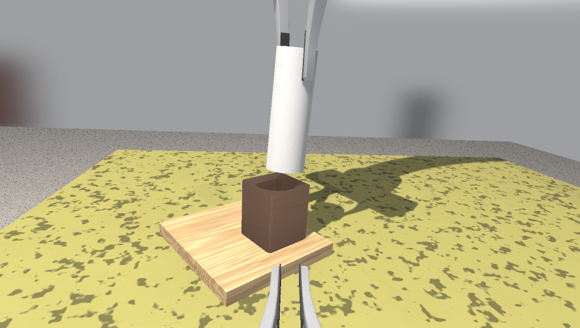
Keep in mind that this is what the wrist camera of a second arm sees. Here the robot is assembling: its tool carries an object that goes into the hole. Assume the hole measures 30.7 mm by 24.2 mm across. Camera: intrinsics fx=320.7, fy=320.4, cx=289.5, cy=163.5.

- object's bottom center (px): (284, 167)
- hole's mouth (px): (276, 182)
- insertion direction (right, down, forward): [-0.06, 0.95, 0.29]
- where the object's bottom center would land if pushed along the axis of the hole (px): (283, 180)
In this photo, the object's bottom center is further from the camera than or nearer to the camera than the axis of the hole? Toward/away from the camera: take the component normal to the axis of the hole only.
further
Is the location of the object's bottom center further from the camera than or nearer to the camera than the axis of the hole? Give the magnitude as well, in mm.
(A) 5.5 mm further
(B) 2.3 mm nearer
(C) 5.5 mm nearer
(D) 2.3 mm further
A
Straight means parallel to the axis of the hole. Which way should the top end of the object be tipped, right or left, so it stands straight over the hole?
It should be tipped left.
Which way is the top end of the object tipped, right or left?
It's tipped right.
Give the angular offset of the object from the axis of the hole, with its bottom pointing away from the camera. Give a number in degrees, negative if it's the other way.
-1
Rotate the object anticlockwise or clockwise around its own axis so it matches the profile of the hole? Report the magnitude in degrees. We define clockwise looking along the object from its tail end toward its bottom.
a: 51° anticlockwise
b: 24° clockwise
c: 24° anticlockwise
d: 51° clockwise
b
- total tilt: 3°
